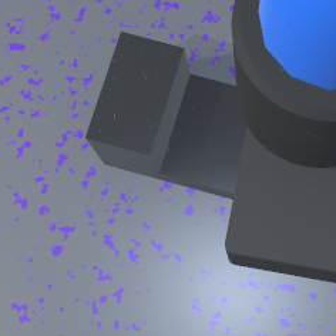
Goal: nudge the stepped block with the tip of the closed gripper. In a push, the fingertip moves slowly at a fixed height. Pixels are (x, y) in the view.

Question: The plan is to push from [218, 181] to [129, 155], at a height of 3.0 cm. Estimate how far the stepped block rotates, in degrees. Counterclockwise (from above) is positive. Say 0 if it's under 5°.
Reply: -25
